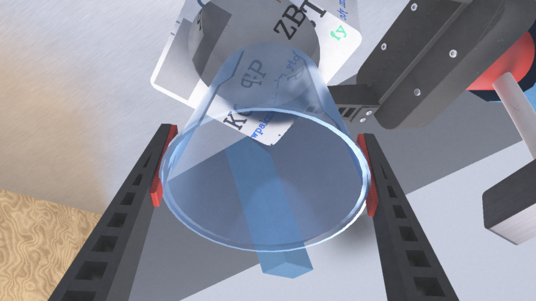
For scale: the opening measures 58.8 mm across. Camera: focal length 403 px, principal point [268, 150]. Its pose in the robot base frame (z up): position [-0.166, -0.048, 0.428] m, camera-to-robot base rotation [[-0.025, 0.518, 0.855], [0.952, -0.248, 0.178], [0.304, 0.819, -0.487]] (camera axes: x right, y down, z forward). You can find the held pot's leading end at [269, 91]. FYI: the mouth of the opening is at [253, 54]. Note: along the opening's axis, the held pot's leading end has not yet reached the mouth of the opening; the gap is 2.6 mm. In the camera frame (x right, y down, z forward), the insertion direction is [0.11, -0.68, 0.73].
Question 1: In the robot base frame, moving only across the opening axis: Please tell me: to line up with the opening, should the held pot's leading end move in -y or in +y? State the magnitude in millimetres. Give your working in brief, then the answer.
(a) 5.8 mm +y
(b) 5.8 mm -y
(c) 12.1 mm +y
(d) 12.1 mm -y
Move right ≈ -10.7 mm, along [0.14, 0.88, 0.45]
Move away from the camera ≈ -15.2 mm, along [0.95, -0.24, 0.18]
y: -10.7 × 0.88 + -15.2 × -0.24 = -5.8 mm
=> b

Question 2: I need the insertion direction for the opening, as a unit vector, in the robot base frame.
[0.27, 0.40, -0.88]

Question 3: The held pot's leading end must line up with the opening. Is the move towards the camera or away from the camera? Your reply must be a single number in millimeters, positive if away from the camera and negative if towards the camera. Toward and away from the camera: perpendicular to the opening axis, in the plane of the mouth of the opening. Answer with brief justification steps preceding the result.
Leading end at [269, 91], opening at [253, 54]
Gap along the axis ≈ 2.6 mm
Pushed straight in, it lands at [270, 87]
Its miss has a component of 28.4 px away from the camera
Scale that way ≈ 1.87 px/mm
Offset = 28.4 / 1.87 = 15.2 mm
=> -15.2

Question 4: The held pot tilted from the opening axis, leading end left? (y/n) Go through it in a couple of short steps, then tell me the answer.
Leading end at [269, 91]
50 mm back along its center line: [265, 166]
If it were straight, that would be at [255, 166]
The difference has a component of 10.2 px right
At about 2.66 px/mm, that's 10.2 / 2.66 = 3.8 mm
Its rear end leans asin(3.8 / 50) = 4° that way, so its leading end points left
=> yes

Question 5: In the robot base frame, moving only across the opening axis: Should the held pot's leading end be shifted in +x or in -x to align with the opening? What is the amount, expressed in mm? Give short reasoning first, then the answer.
Move right ≈ -10.7 mm, along [0.14, 0.88, 0.45]
Move away from the camera ≈ -15.2 mm, along [0.95, -0.24, 0.18]
x: -10.7 × 0.14 + -15.2 × 0.95 = -15.9 mm
=> 15.9 mm -x

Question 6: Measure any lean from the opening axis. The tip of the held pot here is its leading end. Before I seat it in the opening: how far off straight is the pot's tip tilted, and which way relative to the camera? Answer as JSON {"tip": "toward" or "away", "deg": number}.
{"tip": "away", "deg": 2}

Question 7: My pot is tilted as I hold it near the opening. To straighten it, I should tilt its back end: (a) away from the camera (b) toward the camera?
a

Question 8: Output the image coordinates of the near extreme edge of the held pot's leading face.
[281, 43]

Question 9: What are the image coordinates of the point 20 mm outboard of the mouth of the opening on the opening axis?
[246, 79]

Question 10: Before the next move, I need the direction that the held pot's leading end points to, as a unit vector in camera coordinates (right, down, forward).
[0.03, -0.67, 0.74]
